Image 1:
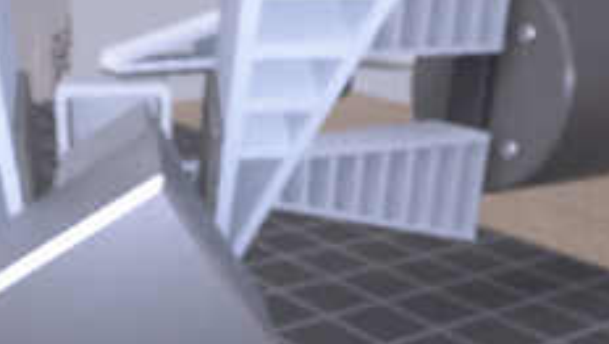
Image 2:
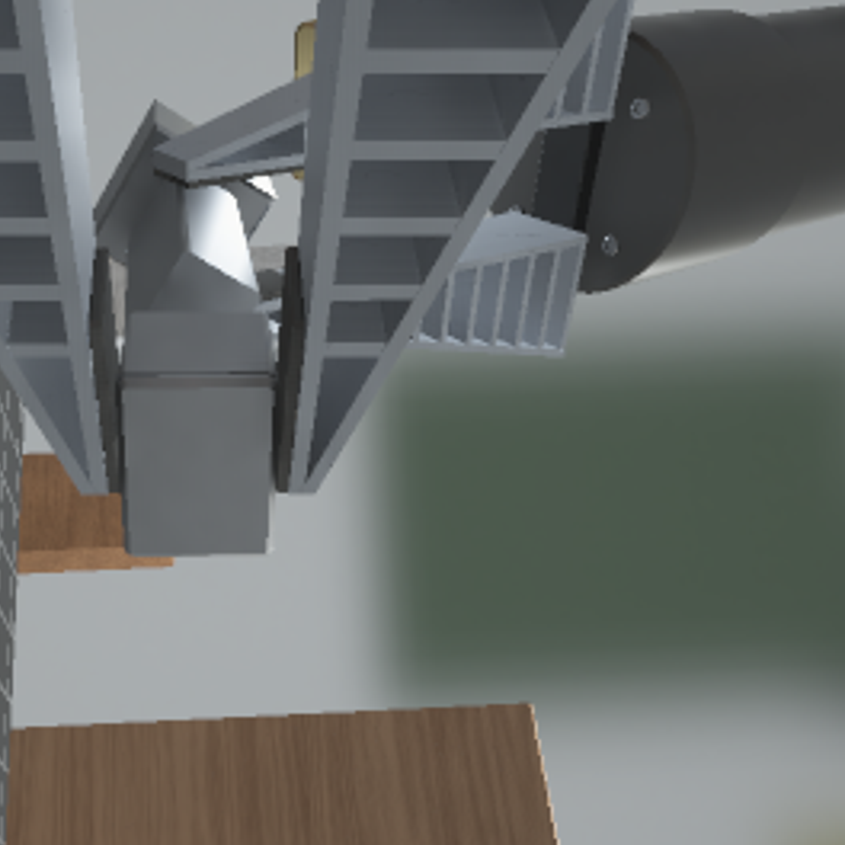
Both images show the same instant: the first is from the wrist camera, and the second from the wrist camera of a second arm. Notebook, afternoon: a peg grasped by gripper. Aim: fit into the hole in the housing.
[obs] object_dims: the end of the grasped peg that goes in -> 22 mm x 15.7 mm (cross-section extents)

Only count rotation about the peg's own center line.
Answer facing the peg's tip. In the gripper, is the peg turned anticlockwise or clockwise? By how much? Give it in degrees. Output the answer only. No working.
32° clockwise
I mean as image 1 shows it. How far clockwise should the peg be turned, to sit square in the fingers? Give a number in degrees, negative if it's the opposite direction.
32
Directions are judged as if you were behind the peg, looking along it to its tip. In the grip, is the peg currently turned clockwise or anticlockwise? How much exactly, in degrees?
32° anticlockwise
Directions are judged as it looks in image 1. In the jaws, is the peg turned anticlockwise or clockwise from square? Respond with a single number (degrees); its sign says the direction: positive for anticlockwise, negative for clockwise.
32
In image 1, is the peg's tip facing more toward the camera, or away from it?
Away
